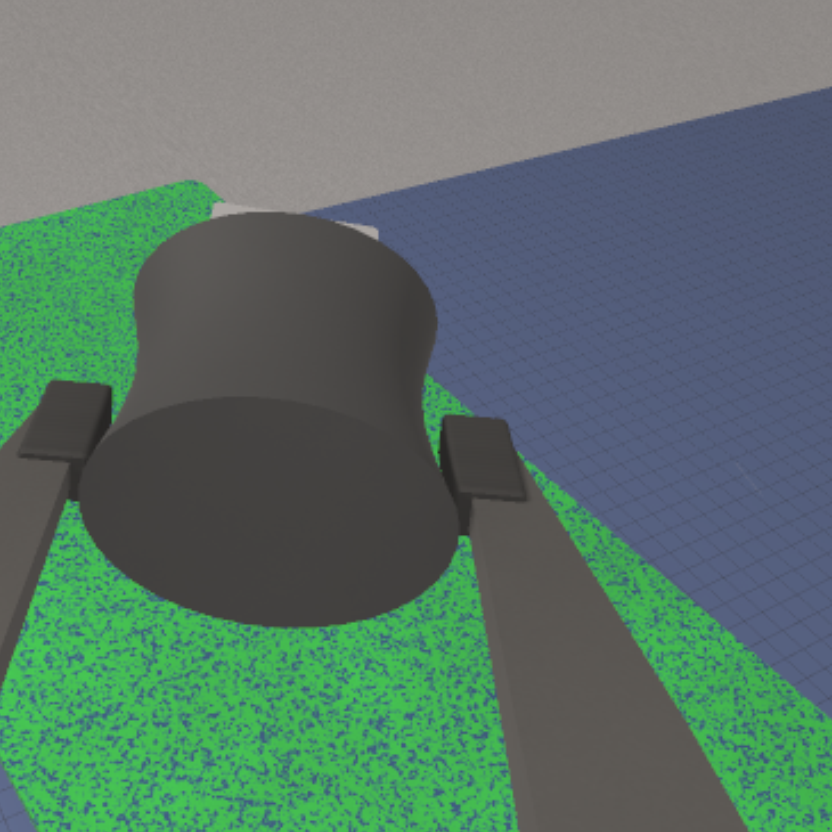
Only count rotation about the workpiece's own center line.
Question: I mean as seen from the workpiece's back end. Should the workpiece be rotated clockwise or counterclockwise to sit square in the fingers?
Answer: counterclockwise
